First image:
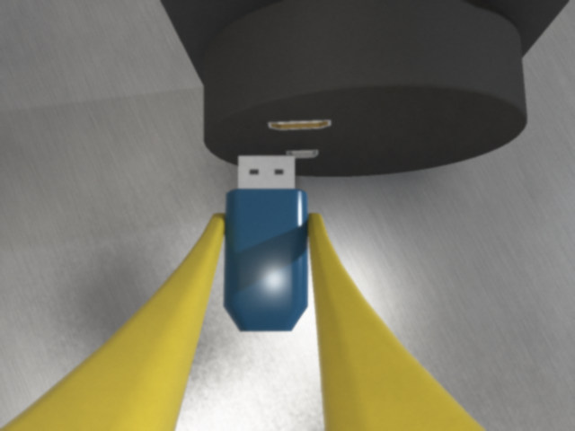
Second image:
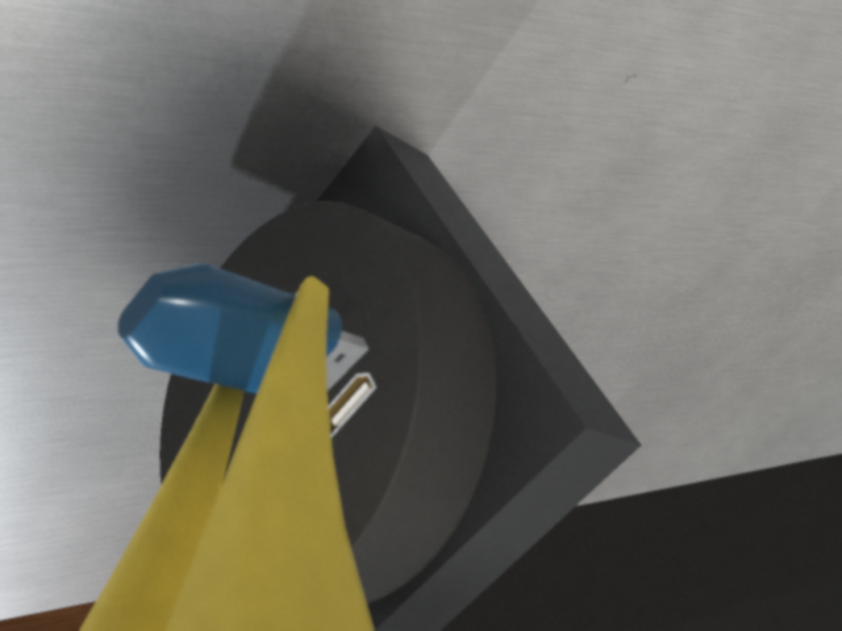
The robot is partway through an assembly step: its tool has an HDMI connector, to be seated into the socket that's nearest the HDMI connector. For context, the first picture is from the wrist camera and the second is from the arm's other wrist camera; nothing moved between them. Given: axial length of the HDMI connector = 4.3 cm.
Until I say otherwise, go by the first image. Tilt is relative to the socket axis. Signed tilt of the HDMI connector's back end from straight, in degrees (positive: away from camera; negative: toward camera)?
-2°

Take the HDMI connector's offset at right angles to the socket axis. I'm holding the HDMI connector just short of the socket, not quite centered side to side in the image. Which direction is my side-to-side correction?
Rightward.

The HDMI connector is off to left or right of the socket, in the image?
Left
